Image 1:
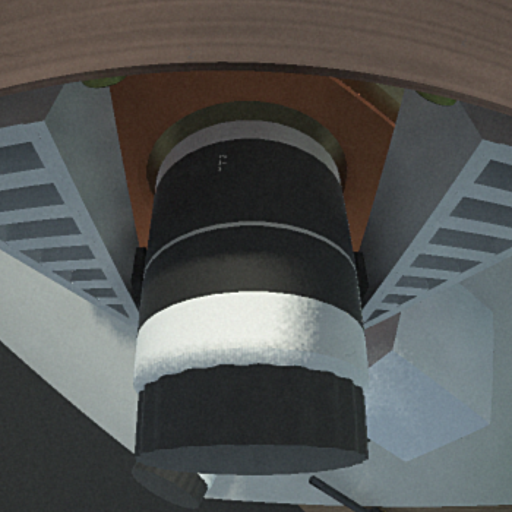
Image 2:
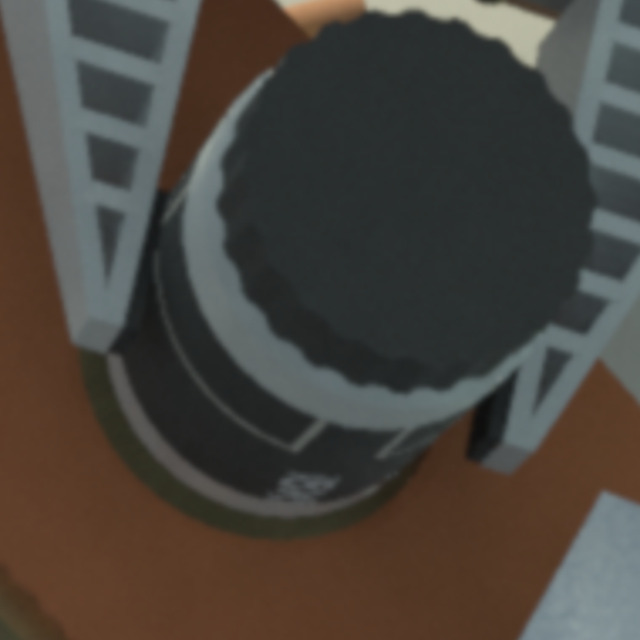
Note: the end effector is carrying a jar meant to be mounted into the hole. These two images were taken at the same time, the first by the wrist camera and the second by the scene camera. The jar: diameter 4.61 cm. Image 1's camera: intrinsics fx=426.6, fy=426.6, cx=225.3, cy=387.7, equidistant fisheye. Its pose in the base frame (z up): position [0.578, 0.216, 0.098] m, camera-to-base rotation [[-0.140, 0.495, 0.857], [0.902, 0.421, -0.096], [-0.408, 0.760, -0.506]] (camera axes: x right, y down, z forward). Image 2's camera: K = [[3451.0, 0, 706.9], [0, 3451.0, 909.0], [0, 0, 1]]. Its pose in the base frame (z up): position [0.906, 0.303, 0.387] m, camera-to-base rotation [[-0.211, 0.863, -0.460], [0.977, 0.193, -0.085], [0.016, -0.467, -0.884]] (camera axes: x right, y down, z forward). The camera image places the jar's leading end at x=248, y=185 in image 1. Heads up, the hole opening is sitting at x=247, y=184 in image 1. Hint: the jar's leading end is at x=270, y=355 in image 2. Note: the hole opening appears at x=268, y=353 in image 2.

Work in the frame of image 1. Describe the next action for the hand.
It's lined up and straight, so slide it straight in.
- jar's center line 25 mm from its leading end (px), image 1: x=250, y=264
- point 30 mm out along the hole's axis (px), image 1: x=249, y=282
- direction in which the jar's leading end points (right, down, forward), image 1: [0.01, -0.95, 0.30]
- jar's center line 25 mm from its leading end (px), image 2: x=321, y=299
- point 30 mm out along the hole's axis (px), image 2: x=329, y=285
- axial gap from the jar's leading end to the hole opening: 0.2 mm
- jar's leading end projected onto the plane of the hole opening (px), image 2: x=270, y=355
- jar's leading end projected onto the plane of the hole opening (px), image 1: x=248, y=185
